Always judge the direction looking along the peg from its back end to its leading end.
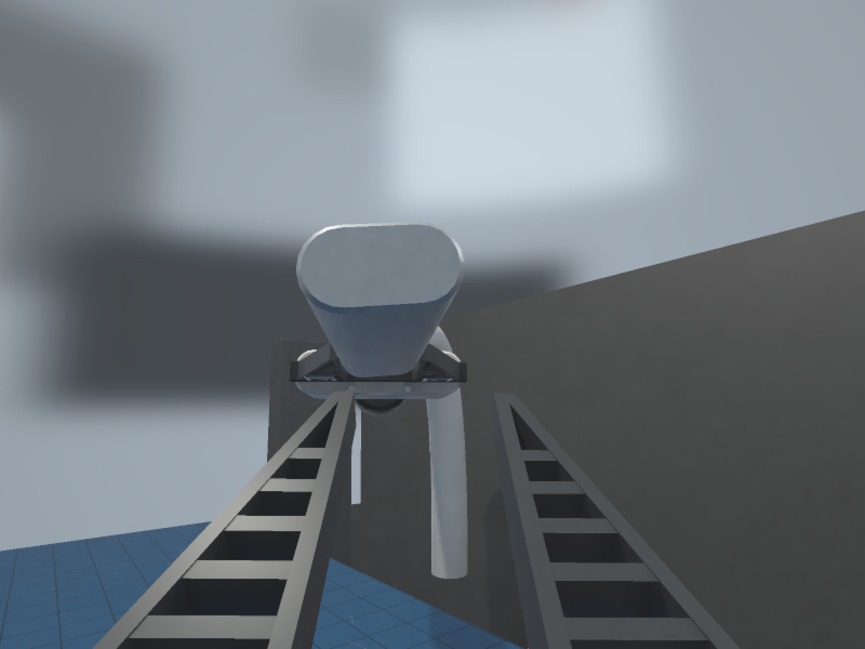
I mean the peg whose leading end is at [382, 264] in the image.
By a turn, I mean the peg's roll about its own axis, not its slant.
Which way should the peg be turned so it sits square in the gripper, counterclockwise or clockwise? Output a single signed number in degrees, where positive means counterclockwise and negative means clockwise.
5
